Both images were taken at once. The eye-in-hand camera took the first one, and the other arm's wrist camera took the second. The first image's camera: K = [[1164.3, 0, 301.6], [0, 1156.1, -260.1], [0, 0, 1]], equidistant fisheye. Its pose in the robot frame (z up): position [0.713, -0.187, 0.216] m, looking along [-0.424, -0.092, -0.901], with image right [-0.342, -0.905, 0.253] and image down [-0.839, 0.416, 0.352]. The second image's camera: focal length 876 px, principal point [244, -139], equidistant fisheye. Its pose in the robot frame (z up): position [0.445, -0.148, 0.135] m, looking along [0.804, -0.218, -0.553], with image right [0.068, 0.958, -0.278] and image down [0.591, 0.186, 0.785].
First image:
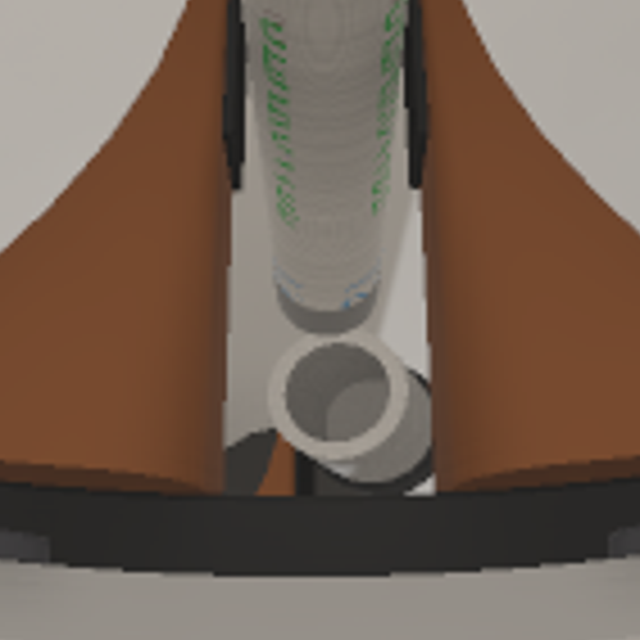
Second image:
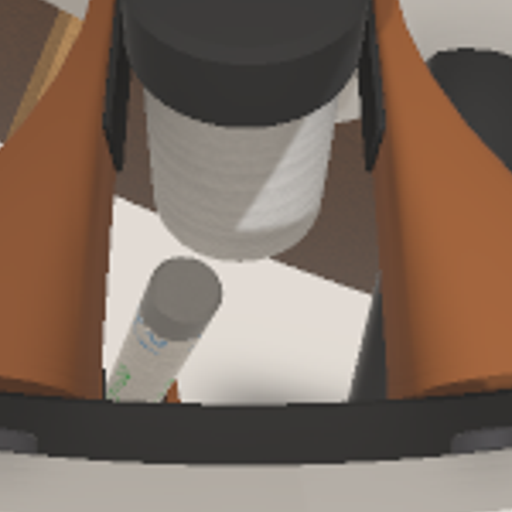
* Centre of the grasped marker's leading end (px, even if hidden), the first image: [327, 292]
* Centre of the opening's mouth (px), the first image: [336, 392]
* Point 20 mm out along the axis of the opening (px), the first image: [305, 364]
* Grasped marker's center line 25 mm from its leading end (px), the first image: [326, 217]
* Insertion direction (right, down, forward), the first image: [0.24, 0.68, 0.69]
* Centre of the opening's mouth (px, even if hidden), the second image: [237, 189]
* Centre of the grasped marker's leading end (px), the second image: [187, 287]
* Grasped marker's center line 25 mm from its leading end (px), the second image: [161, 337]
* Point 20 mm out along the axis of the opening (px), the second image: [235, 259]
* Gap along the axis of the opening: 38.6 mm
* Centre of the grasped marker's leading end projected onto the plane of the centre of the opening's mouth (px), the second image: [180, 161]
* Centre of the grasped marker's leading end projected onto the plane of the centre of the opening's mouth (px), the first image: [383, 359]
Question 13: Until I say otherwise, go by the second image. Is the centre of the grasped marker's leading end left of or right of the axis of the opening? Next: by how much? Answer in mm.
Left, 7.6 mm
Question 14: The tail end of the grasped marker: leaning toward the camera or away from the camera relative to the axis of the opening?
Away
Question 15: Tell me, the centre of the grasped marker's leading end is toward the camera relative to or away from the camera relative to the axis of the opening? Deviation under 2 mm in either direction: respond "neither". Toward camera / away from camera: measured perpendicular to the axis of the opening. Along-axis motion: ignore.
Away
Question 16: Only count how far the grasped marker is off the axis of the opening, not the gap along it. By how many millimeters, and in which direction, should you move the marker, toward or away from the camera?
4.6 mm toward the camera
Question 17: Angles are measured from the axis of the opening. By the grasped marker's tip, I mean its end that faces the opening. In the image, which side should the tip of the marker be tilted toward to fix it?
Left
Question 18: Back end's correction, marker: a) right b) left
a
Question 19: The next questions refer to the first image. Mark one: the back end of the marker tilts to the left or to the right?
right
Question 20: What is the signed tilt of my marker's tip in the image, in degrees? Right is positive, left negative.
-12.8°
